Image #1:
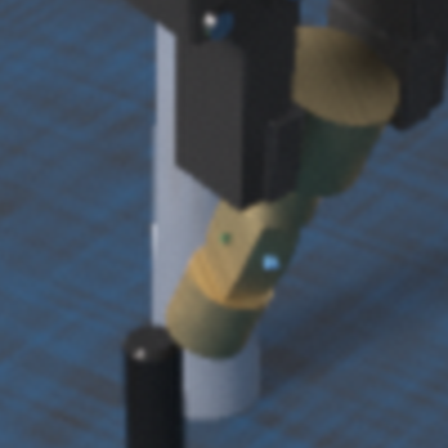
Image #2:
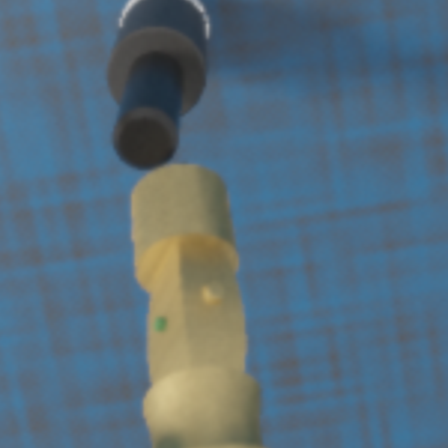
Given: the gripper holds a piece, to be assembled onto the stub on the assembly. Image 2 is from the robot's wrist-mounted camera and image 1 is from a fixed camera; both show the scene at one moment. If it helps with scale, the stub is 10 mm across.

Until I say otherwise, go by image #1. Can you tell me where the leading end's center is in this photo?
[205, 327]
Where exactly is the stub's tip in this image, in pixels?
[152, 337]
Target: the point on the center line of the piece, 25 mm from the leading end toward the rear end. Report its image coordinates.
[258, 224]
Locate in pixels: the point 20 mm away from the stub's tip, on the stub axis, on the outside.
[148, 233]
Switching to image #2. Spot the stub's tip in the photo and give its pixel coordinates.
[144, 141]
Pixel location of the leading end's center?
[179, 195]
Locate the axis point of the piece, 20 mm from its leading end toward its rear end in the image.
[192, 315]
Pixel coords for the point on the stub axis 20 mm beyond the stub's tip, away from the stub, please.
[134, 203]
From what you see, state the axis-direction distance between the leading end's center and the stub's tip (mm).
2.9
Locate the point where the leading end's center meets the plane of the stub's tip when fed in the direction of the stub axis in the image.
[180, 187]
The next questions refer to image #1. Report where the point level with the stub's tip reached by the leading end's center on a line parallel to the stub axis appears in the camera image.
[205, 342]
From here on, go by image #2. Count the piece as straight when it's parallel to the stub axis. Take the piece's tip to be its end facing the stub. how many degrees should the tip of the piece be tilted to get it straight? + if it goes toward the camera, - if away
-22°
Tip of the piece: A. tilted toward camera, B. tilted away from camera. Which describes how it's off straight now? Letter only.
A
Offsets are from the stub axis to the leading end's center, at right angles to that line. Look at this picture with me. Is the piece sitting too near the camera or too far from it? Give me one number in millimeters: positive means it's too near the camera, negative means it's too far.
-6.5 mm
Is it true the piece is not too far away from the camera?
No
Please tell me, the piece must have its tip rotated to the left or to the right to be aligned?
To the right.
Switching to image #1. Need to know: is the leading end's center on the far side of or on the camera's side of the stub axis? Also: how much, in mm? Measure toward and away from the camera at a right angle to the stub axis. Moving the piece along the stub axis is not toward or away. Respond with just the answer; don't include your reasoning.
1.9 mm to the camera's side
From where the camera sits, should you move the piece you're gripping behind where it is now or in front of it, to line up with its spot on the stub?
Behind
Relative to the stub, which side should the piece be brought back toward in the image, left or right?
Left
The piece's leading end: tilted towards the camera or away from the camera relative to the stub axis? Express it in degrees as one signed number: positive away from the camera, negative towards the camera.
13
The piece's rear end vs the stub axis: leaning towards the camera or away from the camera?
towards
